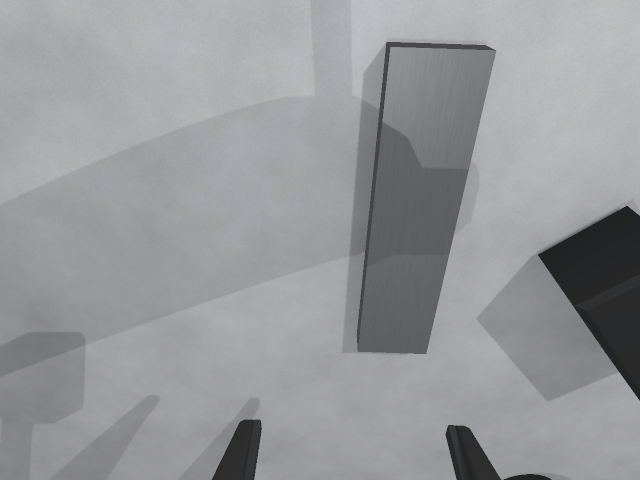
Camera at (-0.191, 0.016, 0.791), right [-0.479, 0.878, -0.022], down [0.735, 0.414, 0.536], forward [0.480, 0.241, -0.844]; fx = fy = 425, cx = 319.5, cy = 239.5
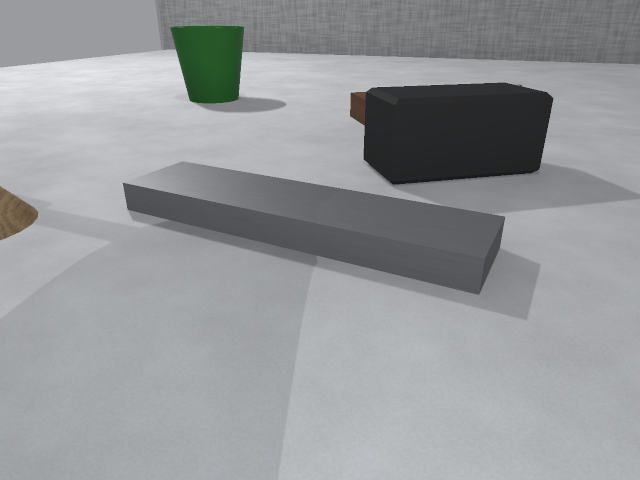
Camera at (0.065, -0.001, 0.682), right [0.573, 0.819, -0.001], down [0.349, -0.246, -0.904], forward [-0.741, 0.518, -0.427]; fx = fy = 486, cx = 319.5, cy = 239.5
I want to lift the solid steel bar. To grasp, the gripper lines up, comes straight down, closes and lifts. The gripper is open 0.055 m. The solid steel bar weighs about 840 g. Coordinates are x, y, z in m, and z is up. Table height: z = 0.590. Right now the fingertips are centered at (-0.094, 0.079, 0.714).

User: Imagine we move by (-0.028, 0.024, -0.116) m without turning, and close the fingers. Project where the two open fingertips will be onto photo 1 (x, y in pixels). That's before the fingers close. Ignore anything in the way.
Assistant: (357, 204) and (465, 206)

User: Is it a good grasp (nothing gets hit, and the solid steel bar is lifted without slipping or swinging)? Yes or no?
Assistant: Yes

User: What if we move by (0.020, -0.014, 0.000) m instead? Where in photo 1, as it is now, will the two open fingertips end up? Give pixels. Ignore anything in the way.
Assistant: (192, 443) and (368, 448)

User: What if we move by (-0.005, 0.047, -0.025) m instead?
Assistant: (392, 395) and (542, 399)

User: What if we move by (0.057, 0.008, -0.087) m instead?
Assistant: (253, 338) and (354, 341)

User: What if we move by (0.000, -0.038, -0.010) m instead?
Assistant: (150, 351) and (334, 356)
